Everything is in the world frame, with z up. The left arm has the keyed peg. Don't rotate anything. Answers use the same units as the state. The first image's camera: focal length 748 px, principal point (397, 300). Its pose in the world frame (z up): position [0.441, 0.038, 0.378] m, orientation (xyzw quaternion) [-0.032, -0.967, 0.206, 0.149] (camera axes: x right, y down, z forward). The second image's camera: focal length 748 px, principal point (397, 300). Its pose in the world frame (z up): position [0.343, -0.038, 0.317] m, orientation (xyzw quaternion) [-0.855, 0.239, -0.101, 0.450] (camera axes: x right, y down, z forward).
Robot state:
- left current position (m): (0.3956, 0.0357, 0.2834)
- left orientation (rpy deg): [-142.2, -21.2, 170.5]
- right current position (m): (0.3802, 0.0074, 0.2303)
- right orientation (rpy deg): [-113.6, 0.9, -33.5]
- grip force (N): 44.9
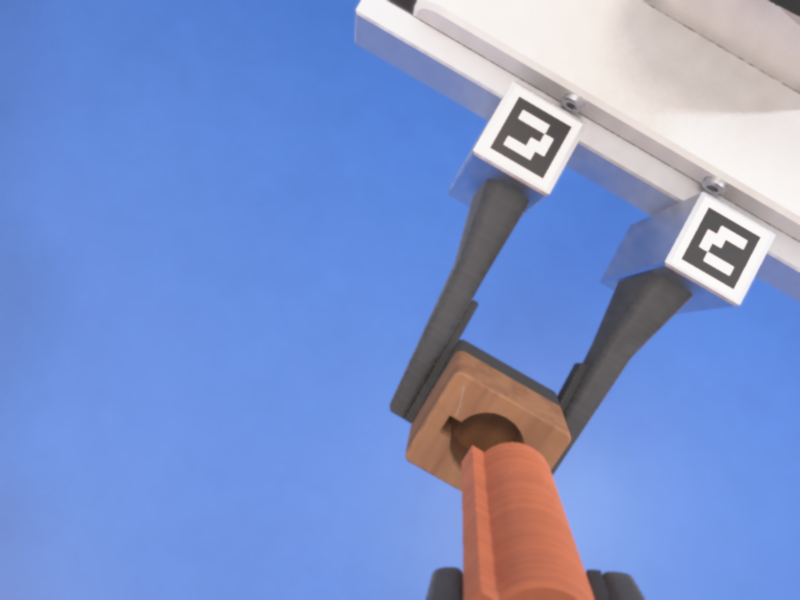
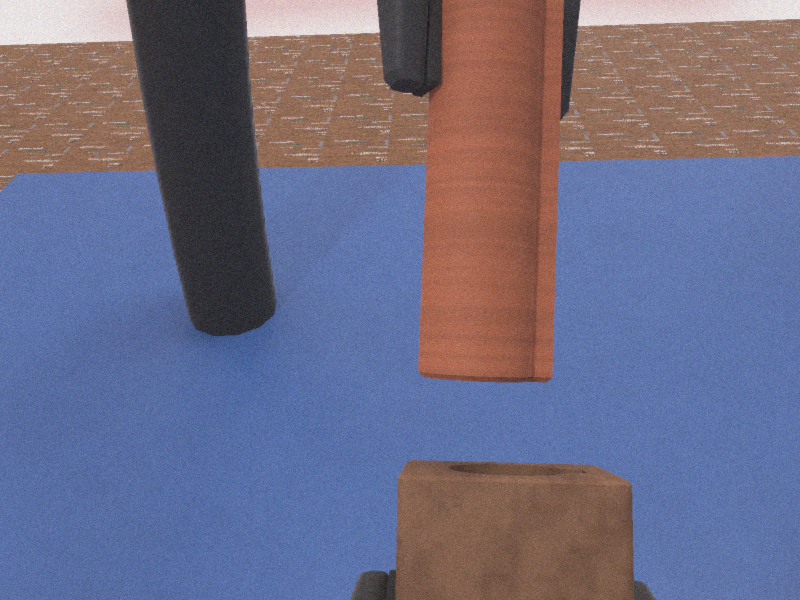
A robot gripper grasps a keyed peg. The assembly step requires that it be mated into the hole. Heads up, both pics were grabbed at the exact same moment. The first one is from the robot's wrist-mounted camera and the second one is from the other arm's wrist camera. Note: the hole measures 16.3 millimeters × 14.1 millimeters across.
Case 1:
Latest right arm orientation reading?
[-113.6, 0.9, -33.5]

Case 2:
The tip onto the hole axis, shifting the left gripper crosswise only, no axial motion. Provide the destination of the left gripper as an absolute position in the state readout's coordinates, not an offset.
(0.3994, 0.0342, 0.2826)
